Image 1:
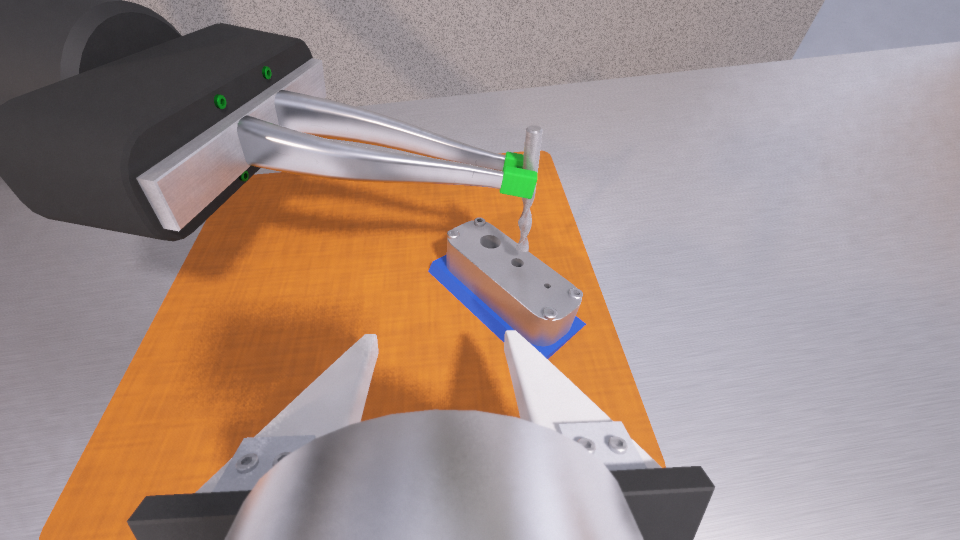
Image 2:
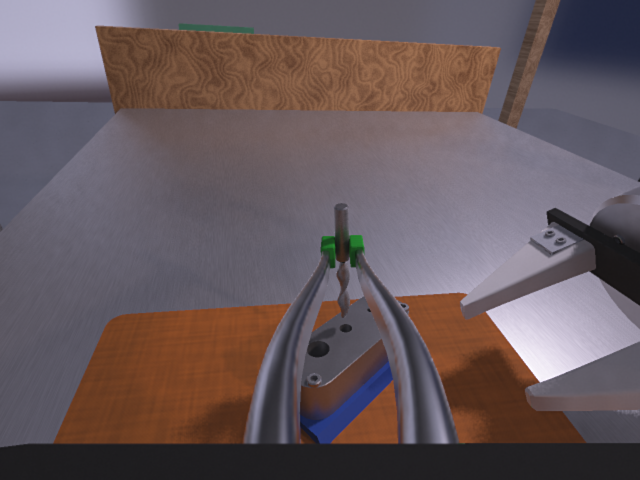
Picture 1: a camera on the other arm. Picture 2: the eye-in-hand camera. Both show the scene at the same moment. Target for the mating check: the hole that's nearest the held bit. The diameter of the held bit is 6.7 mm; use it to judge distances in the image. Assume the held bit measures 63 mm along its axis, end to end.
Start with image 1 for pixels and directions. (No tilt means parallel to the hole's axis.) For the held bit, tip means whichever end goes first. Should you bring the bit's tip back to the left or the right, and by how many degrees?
The left, 5.0°

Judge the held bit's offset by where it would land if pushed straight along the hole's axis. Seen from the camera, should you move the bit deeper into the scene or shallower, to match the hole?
Shallower

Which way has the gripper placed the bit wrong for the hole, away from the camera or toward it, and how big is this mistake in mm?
Away from the camera, 0.8 mm.

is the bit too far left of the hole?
no
